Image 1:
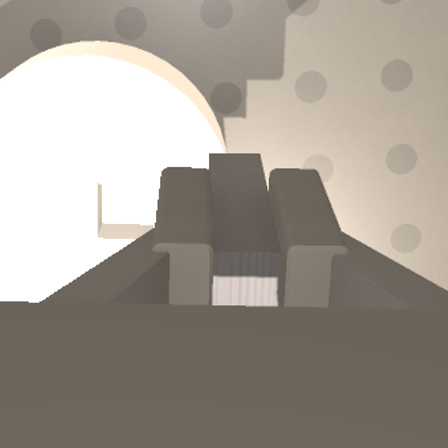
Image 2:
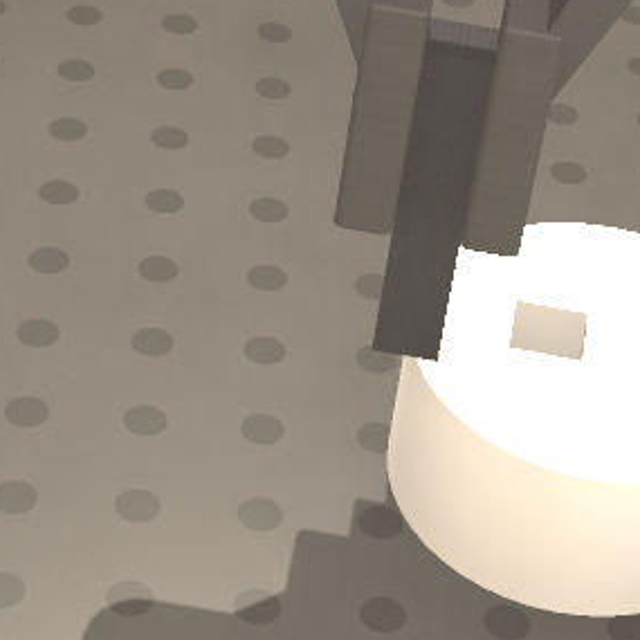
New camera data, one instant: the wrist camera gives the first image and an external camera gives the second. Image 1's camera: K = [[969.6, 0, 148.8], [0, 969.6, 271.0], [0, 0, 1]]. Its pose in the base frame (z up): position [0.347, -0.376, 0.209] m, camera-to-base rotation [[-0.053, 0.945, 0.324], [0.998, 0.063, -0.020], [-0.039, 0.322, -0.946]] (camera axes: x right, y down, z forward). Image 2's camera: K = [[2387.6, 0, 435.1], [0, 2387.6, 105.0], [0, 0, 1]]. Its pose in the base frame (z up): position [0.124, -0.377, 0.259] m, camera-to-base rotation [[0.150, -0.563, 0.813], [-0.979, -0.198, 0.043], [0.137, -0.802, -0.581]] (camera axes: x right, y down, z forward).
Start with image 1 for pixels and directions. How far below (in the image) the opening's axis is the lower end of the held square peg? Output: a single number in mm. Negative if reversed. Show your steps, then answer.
Tip at [233, 177], opening at [125, 212]
Gap along the axis ≈ 0.5 mm
Pushed straight in, it lands at [233, 177]
Its miss has a component of 36.1 px toward the top of the picture
Scale that way ≈ 5.05 px/mm
Offset = 36.1 / 5.05 = 7.1 mm
=> -7.1
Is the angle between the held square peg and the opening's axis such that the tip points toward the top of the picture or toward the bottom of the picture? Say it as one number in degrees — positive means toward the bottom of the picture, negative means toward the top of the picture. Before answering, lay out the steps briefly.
Tip at [233, 177]
50 mm back along its center line: [245, 282]
If it were straight, that would be at [248, 259]
The difference has a component of 23.1 px toward the bottom of the picture
At about 6.66 px/mm, that's 23.1 / 6.66 = 3.5 mm
Its rear end leans asin(3.5 / 50) = 4° that way, so its tip points toward the top of the picture
=> -4
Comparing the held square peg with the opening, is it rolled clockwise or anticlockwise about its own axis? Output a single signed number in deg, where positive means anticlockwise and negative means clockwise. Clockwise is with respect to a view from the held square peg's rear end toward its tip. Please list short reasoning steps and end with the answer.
Across its tip, its midline runs from [208, 177] to [259, 178]
Matched to the opening, that would run from [208, 176] to [259, 178]
So it's rolled about 1° anticlockwise
=> +1
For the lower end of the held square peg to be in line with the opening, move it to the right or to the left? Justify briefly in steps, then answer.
Tip at [233, 177], opening at [125, 212]
Gap along the axis ≈ 0.5 mm
Pushed straight in, it lands at [233, 177]
Its miss has a component of 107.2 px to the right
Scale that way ≈ 5.2 px/mm
Offset = 107.2 / 5.2 = 20.6 mm
=> left
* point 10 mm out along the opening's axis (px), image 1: [122, 226]
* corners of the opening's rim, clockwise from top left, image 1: [97, 183], [155, 185], [153, 240], [97, 238]
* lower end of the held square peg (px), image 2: [407, 335]
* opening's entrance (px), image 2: [549, 330]
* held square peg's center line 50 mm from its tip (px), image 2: [461, 44]
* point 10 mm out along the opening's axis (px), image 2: [560, 279]
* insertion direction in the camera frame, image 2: [-0.14, 0.80, 0.58]
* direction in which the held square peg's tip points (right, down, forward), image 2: [-0.15, 0.84, 0.52]
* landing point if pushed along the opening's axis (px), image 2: [407, 338]
